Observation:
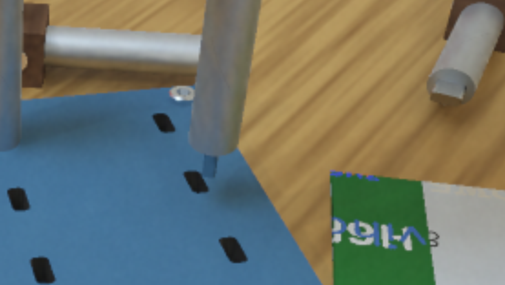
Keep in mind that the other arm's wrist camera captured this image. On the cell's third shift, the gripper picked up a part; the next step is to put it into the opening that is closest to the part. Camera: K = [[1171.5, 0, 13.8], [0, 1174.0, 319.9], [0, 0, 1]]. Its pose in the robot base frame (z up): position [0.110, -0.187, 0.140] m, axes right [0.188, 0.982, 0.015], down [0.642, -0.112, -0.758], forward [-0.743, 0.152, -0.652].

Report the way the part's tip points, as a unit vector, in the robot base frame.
[0.00, 0.00, -1.00]
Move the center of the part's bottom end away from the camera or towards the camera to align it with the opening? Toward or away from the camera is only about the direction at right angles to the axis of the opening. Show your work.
Tip at x=209, y=168, opening at x=196, y=181
Gap along the axis ≈ 6.5 mm
Pushed straight in, it lands at x=205, y=196
Its miss has a component of 13.7 px towards the camera
Scale that way ≈ 2.88 px/mm
Offset = 13.7 / 2.88 = 4.8 mm
Answer: Away
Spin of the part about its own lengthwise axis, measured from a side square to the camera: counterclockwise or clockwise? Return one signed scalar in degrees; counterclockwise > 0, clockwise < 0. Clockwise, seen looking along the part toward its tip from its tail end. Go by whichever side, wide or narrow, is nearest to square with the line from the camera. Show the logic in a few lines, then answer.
Across its tip, its midline runs from x=202, y=167 to x=216, y=169
Square to the camera, that would run from x=202, y=167 to x=216, y=169
So it's rolled about 0°
Answer: 0
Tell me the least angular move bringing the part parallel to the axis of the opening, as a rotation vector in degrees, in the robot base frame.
[0, 0, 0]
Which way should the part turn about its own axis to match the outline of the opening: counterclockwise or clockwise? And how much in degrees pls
Counterclockwise, 22°
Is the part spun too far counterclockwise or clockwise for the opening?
Clockwise
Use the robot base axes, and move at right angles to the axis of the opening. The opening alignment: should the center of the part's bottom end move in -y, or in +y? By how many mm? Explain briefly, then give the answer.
Move right ≈ -2.2 mm, along [0.38, 0.93, 0.00]
Move away from the camera ≈ 4.8 mm, along [-0.93, 0.38, 0.00]
y: -2.2 × 0.93 + 4.8 × 0.38 = -0.2 mm
Answer: -y, 0.2 mm
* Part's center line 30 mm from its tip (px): x=230, y=21
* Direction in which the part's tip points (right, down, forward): [-0.01, 0.76, 0.65]
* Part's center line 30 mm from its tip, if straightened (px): x=230, y=21
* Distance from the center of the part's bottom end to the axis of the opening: 5.2 mm
